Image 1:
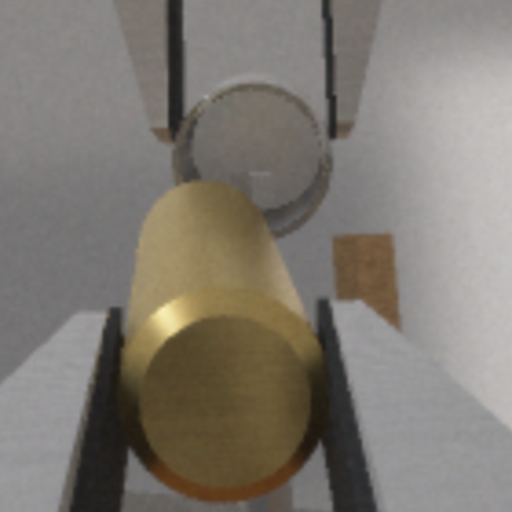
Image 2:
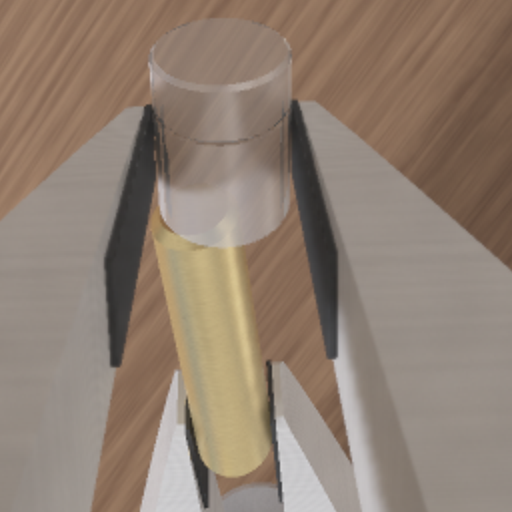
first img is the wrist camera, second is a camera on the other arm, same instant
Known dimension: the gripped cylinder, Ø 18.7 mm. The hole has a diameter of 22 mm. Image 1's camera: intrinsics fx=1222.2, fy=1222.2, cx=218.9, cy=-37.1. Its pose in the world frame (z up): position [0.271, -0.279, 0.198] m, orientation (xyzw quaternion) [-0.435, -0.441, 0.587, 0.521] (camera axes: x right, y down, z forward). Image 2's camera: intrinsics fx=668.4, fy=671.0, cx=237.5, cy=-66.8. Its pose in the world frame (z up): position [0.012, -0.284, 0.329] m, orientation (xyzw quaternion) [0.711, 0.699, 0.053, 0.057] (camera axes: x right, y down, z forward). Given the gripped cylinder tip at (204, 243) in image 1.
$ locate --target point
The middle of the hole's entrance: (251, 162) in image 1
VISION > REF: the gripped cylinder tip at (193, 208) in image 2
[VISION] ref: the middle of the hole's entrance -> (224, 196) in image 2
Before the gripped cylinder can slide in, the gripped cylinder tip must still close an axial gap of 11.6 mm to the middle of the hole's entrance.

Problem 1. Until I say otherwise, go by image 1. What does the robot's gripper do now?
Swing the gripped cylinder's rear end 6° to the left, pivoting on its tip. Move the gripped cylinder 6.4 mm to the right and 10.3 mm toward the top of the picture. Then slide it straight in.
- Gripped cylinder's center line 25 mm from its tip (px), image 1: (209, 281)
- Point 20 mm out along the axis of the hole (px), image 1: (245, 180)
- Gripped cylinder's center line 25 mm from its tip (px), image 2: (209, 297)
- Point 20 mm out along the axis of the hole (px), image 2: (227, 277)
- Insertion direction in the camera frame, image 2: [-0.02, -0.94, -0.34]
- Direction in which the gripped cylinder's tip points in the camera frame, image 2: [-0.12, -0.93, -0.34]
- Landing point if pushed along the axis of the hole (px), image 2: (191, 162)
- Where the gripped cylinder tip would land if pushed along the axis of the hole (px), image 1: (210, 229)

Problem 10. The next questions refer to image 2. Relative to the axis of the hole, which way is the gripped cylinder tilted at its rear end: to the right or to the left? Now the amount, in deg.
6° right

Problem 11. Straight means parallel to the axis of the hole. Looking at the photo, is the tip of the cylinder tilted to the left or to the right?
To the left.
